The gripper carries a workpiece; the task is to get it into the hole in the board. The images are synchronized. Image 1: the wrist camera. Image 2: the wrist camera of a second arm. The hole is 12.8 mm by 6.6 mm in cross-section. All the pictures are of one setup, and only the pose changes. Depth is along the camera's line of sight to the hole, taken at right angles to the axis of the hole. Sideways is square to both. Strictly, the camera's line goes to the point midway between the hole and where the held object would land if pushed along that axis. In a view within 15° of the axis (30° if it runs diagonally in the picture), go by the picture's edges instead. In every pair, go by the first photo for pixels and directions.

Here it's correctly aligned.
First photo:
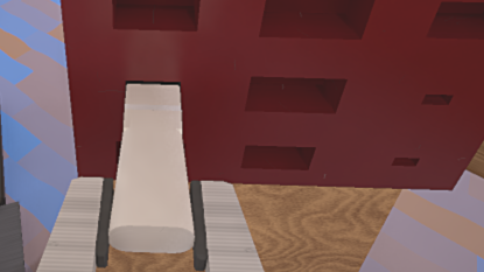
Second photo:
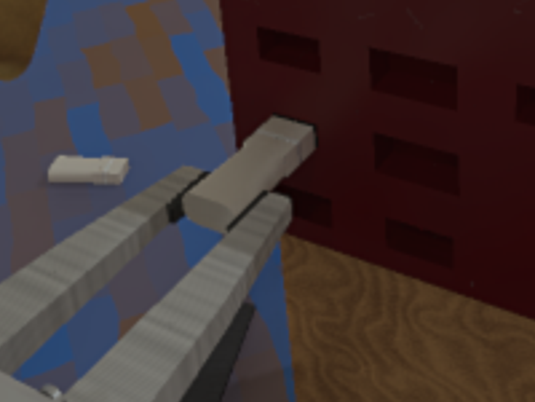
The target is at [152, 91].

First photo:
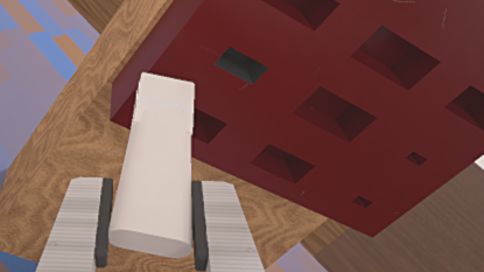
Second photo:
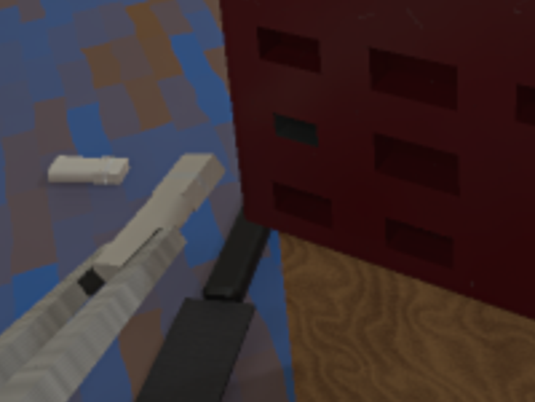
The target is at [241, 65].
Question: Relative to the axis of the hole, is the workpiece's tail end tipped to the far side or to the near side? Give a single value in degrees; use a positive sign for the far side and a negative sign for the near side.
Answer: 10

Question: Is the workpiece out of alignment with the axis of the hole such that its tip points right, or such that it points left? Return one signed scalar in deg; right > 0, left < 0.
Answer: 11

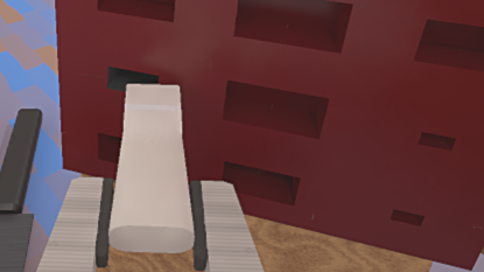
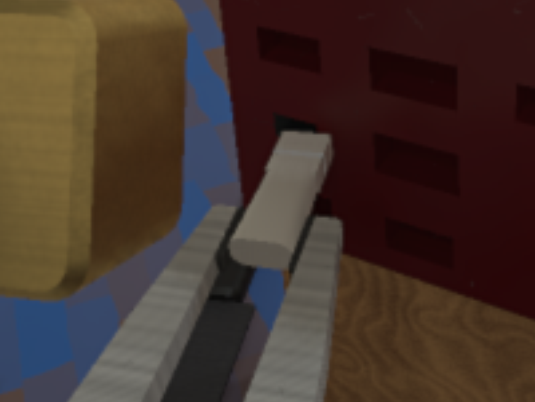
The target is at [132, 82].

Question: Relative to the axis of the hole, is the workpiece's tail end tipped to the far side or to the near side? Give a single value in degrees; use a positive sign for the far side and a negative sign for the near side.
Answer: 4

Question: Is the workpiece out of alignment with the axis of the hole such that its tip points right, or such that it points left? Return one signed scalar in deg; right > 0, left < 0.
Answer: -16

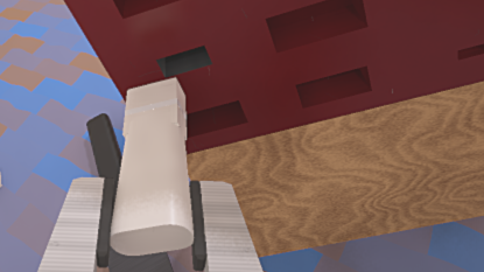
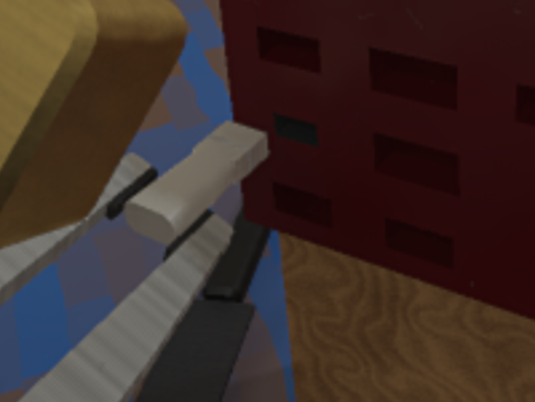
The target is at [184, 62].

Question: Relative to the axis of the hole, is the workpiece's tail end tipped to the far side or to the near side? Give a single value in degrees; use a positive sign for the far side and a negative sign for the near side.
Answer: 1

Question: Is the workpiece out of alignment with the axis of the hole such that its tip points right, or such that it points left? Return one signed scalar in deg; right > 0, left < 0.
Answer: 2
